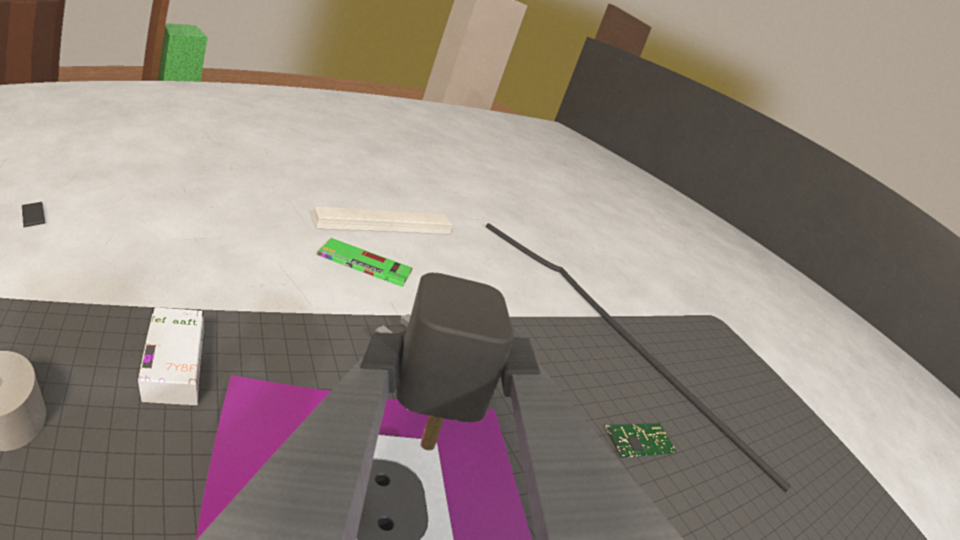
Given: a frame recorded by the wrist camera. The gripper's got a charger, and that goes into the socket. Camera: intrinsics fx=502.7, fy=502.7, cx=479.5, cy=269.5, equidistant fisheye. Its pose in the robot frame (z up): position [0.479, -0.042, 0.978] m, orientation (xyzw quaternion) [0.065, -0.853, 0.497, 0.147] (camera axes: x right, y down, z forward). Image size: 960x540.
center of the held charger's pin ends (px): (427, 425)
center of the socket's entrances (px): (384, 501)
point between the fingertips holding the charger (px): (451, 347)
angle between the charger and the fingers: 85°
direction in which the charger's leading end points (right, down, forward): [-0.28, 0.89, 0.35]
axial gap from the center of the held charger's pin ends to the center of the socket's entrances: 44 mm
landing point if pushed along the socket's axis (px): (397, 501)
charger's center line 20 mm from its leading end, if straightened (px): (445, 379)

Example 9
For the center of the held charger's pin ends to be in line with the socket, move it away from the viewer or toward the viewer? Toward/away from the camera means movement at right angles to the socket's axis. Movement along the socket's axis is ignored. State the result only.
toward

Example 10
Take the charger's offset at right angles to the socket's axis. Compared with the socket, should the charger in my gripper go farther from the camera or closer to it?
It should go closer to the camera.

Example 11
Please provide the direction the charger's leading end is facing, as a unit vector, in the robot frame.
[-0.03, 0.13, -0.99]

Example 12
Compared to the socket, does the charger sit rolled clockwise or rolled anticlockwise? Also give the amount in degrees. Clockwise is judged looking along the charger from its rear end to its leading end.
clockwise, 9°

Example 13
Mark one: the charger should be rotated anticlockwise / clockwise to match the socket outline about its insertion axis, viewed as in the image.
anticlockwise

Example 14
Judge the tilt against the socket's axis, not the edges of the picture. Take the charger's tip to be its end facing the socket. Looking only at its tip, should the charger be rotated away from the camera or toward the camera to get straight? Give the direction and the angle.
Away from the camera, 7°

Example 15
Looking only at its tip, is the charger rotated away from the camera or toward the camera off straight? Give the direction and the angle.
Toward the camera, 7°

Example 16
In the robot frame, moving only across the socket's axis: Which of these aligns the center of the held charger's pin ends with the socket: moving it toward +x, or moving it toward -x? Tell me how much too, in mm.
+x, 5 mm

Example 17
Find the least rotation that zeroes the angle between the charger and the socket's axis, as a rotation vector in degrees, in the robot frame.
[-8, -2, 0]

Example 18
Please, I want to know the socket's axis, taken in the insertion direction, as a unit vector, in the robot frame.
[0.00, 0.00, -1.00]

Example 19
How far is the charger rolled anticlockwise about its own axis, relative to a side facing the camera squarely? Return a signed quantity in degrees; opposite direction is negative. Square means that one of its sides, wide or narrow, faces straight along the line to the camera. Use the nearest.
10

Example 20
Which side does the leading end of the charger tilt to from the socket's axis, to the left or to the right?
right

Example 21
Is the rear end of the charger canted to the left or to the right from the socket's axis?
left
